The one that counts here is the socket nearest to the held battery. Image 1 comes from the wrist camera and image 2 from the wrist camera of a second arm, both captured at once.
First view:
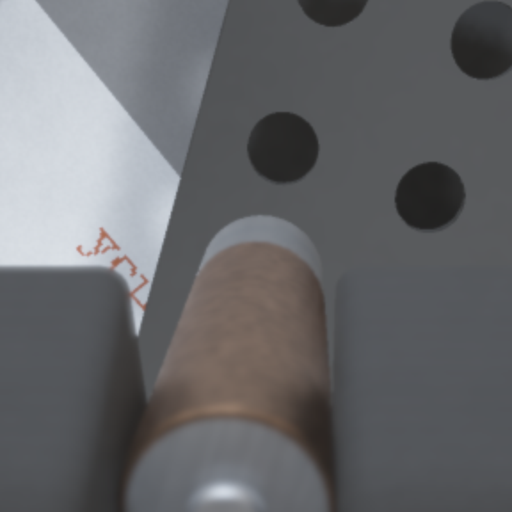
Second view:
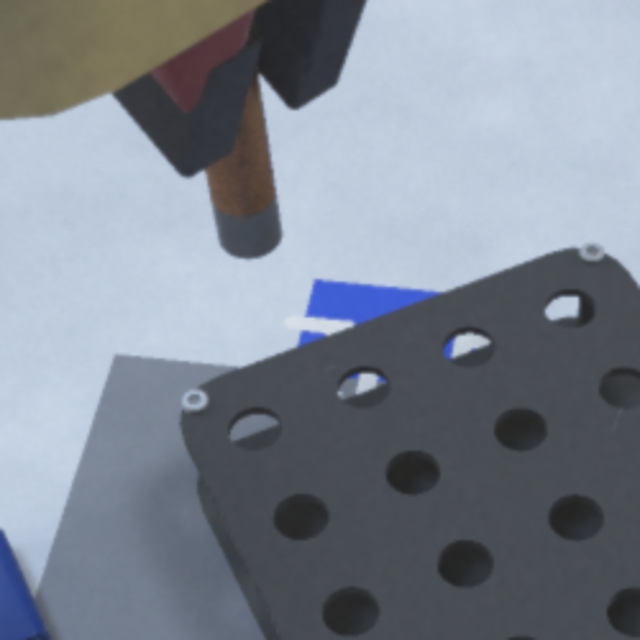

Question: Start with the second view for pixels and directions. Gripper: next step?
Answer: It's lined up and straight, so slide it straight in.
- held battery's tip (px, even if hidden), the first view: [262, 275]
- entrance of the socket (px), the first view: [283, 149]
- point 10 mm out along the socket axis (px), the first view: [281, 158]
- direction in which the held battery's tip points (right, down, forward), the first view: [0.00, -0.39, 0.92]
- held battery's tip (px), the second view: [250, 237]
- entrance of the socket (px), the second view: [301, 516]
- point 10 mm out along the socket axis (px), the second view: [296, 488]
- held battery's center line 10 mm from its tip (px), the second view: [243, 192]
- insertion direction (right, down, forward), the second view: [-0.01, 0.54, 0.84]
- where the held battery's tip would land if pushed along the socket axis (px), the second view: [300, 515]
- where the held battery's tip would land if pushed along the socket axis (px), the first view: [283, 146]
